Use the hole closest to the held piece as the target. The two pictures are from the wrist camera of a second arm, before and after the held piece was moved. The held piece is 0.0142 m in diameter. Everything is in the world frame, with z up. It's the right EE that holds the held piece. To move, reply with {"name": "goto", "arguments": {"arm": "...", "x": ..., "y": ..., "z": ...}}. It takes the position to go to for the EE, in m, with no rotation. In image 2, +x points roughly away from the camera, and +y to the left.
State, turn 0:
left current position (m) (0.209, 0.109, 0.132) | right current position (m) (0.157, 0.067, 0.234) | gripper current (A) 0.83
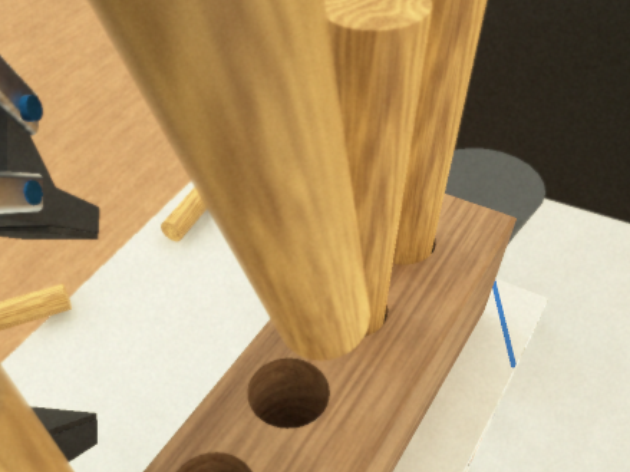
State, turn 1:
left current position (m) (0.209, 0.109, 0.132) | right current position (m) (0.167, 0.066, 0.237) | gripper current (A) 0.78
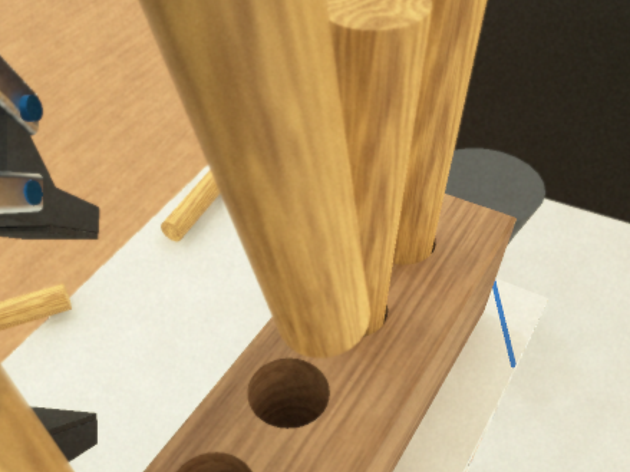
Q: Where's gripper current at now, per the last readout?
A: 0.78 A
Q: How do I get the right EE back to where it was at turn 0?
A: {"name": "goto", "arguments": {"arm": "right", "x": 0.157, "y": 0.067, "z": 0.234}}
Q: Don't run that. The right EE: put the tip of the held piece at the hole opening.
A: {"name": "goto", "arguments": {"arm": "right", "x": 0.169, "y": 0.072, "z": 0.213}}
